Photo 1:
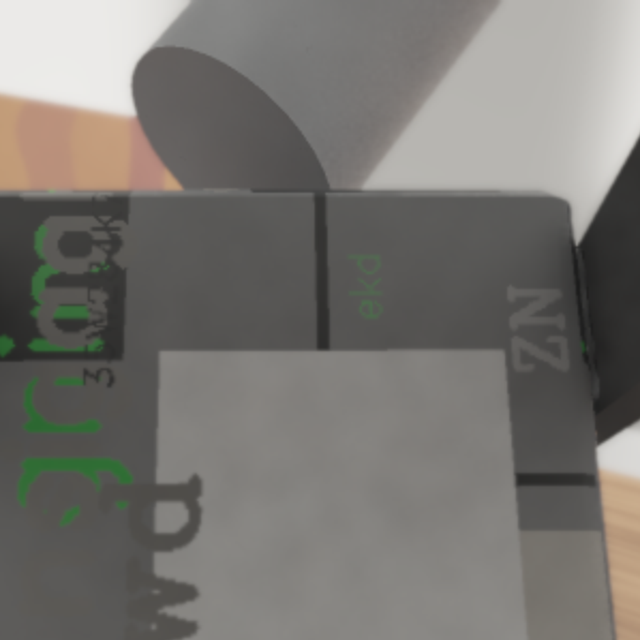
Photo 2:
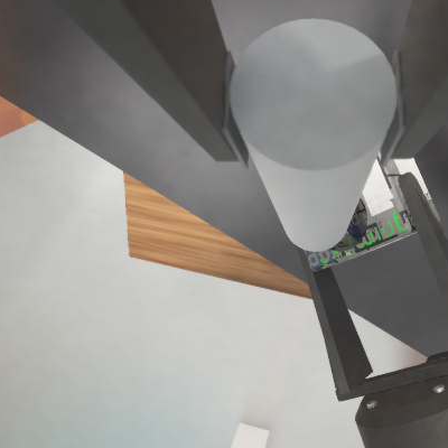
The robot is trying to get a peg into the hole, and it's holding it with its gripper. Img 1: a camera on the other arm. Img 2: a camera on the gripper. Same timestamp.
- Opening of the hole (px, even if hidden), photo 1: (237, 281)
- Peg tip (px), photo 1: (230, 158)
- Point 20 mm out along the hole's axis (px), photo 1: (237, 135)
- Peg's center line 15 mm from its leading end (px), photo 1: (295, 78)
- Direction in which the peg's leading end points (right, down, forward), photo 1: [-0.55, 0.79, -0.25]
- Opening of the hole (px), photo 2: (337, 218)
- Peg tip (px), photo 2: (315, 218)
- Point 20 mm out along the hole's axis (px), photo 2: (317, 221)
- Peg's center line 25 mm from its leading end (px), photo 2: (315, 207)
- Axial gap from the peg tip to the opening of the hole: 18.2 mm
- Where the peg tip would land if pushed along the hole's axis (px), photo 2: (334, 215)
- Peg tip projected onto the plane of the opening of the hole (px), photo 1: (229, 289)
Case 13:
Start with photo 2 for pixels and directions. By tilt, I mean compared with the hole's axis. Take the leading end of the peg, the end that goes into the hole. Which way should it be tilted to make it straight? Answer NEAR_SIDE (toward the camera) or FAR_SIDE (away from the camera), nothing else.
NEAR_SIDE
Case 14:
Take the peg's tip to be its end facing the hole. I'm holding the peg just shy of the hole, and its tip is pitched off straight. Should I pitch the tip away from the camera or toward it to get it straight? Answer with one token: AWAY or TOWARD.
TOWARD
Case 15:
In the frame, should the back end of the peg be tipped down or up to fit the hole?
down
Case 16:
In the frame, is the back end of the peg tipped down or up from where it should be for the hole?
up
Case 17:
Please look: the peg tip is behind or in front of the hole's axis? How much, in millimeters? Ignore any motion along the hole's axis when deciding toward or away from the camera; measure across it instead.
1.4 mm behind
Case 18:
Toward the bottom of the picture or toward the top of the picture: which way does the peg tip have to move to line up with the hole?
Down
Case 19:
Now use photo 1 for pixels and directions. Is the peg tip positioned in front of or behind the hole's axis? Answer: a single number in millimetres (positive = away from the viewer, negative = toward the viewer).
2.0
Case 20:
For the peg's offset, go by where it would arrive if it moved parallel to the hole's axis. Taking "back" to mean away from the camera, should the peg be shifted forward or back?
forward
